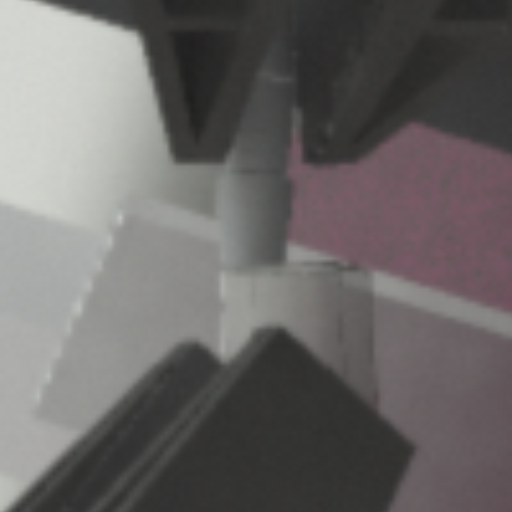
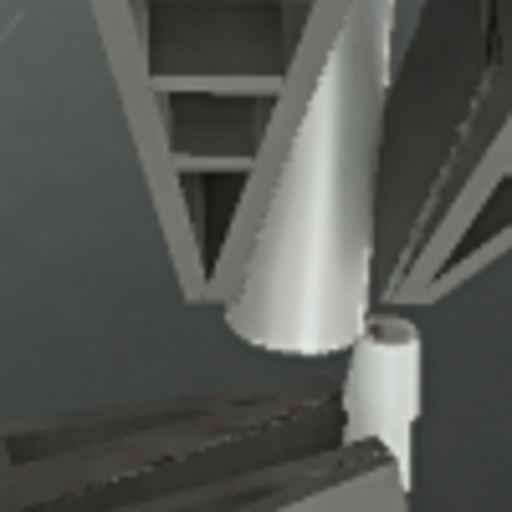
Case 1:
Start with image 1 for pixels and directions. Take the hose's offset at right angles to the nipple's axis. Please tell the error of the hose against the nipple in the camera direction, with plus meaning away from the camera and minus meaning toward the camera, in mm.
-7 mm
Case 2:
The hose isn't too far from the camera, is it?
No, it isn't.
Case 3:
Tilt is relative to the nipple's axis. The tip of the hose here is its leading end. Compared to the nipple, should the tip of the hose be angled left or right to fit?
Right.
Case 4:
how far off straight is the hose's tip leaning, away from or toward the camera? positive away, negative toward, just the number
-3.3°
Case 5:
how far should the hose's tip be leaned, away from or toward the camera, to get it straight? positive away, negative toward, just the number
+3.3°
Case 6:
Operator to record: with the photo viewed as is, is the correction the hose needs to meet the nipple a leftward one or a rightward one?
Leftward
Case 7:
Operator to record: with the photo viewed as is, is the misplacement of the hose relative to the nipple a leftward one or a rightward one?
Rightward
